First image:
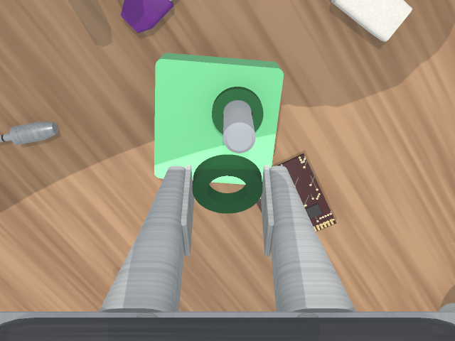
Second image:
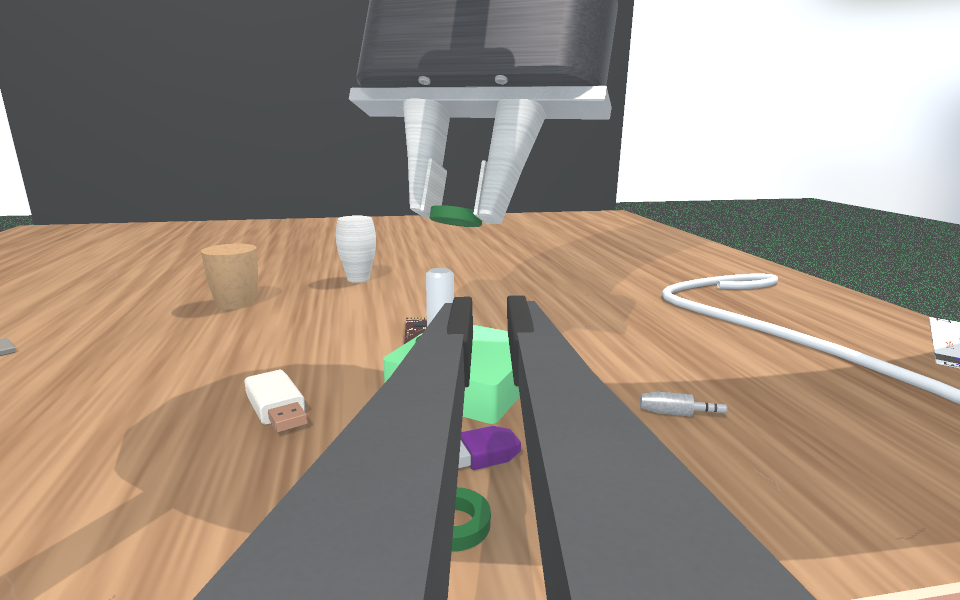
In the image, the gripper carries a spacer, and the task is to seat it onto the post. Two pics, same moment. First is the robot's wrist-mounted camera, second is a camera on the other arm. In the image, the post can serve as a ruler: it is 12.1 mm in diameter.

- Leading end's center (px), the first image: (227, 179)
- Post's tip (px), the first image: (239, 139)
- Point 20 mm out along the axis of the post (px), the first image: (241, 160)
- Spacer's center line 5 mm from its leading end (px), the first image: (227, 190)
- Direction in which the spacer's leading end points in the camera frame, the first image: [-0.01, -0.68, 0.73]
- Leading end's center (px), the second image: (455, 222)
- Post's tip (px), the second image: (439, 270)
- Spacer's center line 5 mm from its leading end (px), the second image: (457, 210)
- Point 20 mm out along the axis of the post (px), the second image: (439, 224)
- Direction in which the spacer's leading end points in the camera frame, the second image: [-0.13, 0.99, 0.00]
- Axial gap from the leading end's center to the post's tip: 20.2 mm
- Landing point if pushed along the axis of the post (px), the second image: (455, 267)
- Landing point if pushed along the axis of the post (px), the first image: (227, 156)

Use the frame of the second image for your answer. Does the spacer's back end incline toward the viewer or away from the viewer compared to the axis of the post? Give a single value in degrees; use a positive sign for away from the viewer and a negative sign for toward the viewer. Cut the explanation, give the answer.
+18

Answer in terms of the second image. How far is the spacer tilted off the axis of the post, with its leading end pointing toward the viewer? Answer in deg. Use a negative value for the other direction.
+18

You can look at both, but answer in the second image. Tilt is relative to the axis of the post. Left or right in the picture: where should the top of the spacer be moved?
Left

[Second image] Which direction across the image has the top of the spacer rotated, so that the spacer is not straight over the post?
Right

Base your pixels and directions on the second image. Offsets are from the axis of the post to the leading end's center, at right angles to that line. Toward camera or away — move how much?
4.4 mm toward the camera.

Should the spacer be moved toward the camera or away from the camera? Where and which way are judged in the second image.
toward the camera

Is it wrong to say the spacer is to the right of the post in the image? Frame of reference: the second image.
No

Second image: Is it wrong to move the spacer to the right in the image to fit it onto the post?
Yes
